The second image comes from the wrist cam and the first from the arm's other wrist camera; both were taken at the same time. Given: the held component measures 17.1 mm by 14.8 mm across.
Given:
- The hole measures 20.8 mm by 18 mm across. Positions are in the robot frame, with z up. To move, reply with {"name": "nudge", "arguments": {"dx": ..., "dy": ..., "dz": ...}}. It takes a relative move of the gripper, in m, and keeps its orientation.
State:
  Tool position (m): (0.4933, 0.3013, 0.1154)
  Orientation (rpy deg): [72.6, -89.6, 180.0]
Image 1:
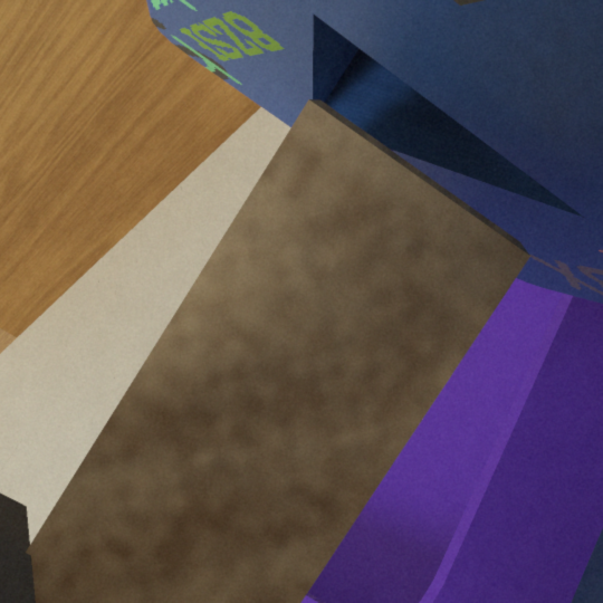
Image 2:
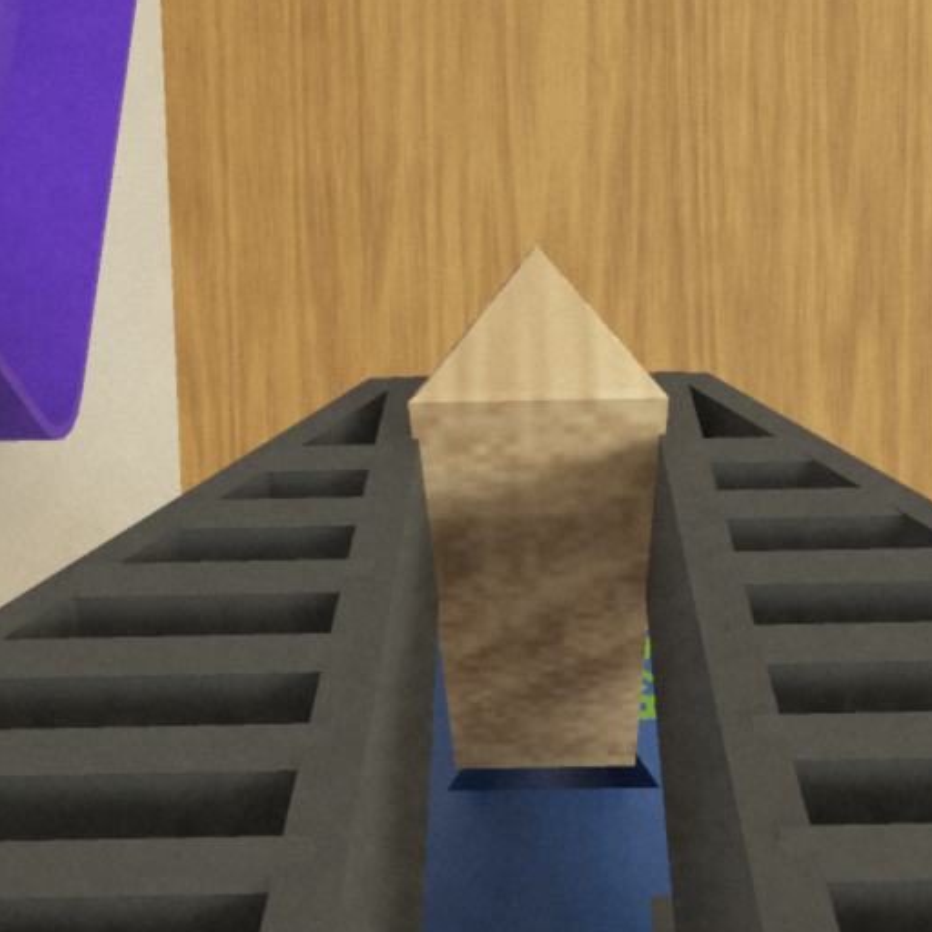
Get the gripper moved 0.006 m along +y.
{"name": "nudge", "arguments": {"dx": 0.0000, "dy": 0.0060, "dz": 0.0000}}
